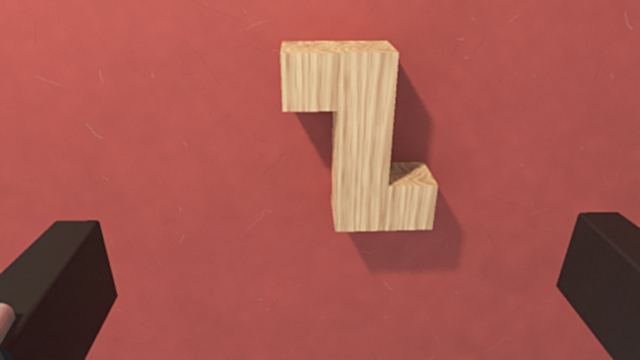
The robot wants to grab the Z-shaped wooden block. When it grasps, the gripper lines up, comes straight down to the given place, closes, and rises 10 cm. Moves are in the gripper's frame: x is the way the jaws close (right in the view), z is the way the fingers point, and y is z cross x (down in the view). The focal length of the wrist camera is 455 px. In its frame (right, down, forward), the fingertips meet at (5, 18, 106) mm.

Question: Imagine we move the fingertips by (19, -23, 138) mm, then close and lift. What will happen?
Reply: It's held firmly, and lifts cleanly.

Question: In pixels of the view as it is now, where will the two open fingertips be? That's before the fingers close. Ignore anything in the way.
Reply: (246, 44) and (467, 44)

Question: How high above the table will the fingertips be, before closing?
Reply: 12 mm
